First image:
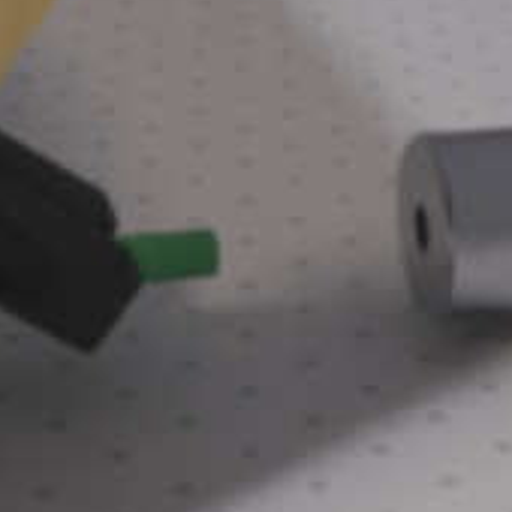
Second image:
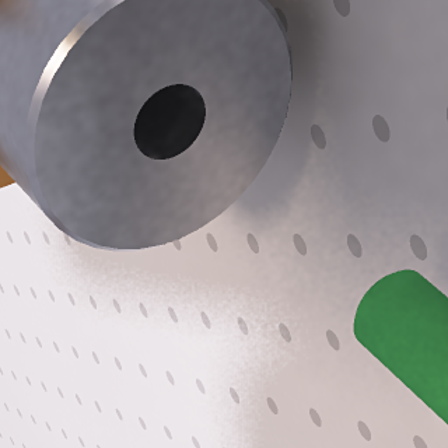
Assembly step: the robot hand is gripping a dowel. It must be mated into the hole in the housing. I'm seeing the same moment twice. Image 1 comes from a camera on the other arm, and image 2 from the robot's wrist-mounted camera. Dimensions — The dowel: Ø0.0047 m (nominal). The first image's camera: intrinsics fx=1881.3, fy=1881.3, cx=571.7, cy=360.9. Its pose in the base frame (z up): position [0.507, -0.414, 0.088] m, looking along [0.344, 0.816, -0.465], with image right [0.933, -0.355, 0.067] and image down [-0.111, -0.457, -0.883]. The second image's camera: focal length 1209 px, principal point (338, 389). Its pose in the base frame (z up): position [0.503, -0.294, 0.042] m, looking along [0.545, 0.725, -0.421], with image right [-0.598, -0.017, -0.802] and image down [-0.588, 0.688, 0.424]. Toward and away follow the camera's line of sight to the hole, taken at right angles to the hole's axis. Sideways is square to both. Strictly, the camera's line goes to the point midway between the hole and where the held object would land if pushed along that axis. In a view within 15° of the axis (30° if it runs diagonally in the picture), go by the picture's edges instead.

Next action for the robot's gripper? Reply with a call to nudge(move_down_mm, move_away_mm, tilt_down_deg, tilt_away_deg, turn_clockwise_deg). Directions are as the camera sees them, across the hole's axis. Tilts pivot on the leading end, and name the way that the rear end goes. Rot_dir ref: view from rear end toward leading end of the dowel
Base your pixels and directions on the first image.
nudge(-0.5, -0.2, 0, 0, 0)
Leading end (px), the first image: (216, 252)
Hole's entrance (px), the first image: (421, 228)
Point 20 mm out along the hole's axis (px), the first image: (219, 246)
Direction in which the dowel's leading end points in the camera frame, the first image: [0.93, -0.11, 0.34]
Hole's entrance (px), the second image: (170, 122)
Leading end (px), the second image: (384, 303)
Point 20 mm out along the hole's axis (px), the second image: (373, 304)
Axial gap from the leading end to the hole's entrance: 20 mm
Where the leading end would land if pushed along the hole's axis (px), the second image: (177, 119)
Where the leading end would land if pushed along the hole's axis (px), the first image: (421, 233)
